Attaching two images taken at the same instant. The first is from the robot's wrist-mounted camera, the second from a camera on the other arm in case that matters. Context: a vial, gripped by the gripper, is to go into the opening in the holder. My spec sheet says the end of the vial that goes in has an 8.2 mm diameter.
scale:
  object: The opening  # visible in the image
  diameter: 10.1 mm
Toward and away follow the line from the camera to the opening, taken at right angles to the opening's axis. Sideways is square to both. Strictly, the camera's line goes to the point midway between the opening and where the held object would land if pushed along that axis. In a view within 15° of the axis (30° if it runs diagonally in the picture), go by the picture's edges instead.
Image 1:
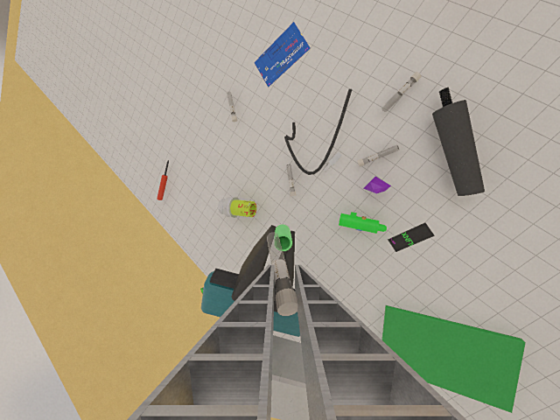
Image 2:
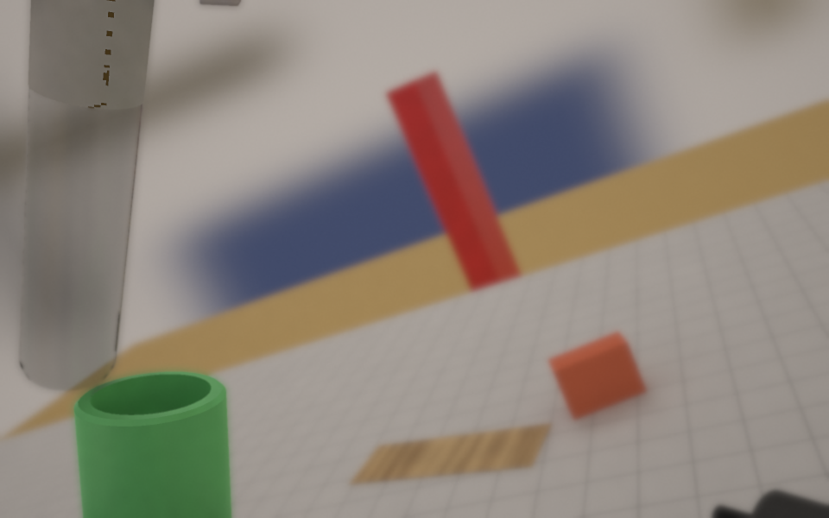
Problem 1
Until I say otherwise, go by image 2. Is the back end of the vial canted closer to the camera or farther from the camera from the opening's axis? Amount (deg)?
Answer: Closer, 19°

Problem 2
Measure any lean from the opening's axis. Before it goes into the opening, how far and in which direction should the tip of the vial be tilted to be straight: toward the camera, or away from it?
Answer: 19° toward the camera

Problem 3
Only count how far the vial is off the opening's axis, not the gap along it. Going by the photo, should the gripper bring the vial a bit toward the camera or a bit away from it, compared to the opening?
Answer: A bit toward the camera, 6 mm.

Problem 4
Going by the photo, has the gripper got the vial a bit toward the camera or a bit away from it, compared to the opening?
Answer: A bit away from the camera, 6 mm.

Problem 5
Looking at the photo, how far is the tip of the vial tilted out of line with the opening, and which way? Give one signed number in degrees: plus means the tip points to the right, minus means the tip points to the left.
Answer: -7°

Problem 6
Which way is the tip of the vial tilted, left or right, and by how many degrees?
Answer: Left, 7 degrees
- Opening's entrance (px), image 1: [283, 242]
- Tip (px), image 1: [272, 236]
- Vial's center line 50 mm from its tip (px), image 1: [287, 302]
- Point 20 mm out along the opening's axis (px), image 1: [283, 255]
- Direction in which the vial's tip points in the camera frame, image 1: [-0.16, -0.48, 0.86]
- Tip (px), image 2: [68, 366]
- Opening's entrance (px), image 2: [152, 393]
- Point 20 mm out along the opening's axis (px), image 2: [138, 165]
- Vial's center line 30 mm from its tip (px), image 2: [91, 41]
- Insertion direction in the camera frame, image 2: [0.00, 0.98, 0.18]
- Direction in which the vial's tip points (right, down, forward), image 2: [-0.25, 0.88, 0.41]
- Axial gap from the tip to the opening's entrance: 1 mm
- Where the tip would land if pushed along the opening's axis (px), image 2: [69, 381]
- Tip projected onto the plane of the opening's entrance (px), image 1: [272, 235]

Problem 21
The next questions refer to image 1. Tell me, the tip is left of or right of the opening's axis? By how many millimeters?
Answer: Left, 7 mm

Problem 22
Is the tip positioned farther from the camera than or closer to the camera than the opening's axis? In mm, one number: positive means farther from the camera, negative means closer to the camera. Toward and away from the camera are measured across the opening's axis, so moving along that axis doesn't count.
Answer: -5

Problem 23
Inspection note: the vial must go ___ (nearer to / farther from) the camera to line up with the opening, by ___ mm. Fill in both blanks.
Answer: Farther from, 5 mm
